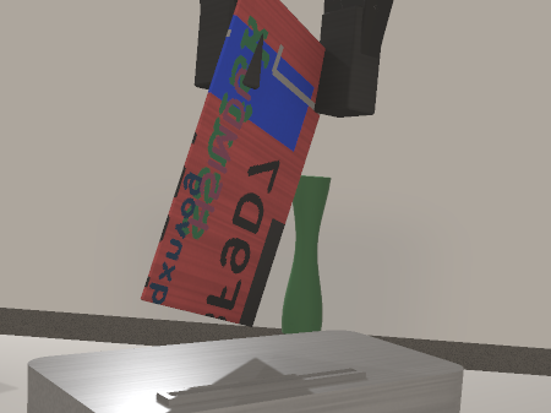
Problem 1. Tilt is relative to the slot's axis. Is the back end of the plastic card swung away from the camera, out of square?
Yes

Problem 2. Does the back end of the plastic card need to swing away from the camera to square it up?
No

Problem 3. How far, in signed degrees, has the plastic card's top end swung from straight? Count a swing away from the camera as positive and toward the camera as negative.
+9°

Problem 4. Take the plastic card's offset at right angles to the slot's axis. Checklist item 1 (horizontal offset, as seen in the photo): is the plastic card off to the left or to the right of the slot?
Left

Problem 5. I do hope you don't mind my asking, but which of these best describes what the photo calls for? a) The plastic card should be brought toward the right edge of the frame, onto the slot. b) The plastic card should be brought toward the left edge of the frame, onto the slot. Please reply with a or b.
a

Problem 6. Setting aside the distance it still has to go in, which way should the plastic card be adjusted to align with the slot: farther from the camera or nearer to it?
Nearer

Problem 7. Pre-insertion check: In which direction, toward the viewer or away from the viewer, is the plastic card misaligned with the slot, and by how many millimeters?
Away from the viewer, 19.1 mm

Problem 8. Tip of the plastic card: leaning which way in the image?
Left

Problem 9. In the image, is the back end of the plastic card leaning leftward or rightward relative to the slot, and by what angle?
Rightward, 15°

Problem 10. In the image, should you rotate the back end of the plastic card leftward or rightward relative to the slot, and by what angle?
Leftward, 15°
